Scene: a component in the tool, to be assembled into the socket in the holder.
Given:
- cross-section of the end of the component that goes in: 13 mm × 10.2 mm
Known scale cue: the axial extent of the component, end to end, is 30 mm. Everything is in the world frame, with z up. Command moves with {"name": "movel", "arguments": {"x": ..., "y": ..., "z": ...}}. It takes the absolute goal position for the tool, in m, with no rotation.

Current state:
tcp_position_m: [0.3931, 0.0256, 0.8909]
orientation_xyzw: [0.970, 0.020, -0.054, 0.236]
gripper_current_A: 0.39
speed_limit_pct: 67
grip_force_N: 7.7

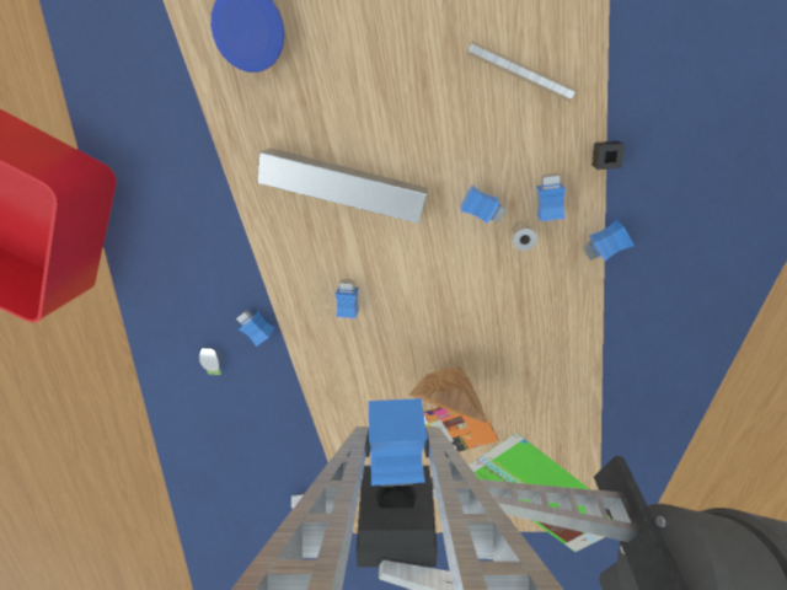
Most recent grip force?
7.7 N
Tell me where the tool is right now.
[0.3931, 0.0256, 0.8909]
